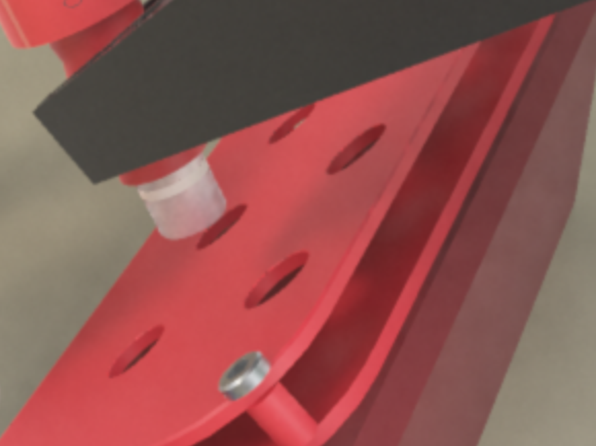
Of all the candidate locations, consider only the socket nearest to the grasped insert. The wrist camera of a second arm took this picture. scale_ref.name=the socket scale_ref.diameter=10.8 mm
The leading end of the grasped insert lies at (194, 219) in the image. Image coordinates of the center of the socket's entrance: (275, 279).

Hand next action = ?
Swing the grasped insert's tail end 14° to the left and 11° further from the camera, pivoting on its leading end. Shift the grasped insert 3 mm to the right and 3 mm nearer to the camera. Then push it straight in.
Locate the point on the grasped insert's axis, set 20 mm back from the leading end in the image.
(127, 86)
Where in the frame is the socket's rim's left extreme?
(244, 306)
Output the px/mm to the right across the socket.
7.7
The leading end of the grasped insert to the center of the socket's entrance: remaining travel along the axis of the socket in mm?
13 mm
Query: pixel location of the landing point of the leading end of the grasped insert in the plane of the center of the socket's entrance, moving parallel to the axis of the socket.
(256, 288)
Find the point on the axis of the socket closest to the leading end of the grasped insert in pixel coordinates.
(212, 208)
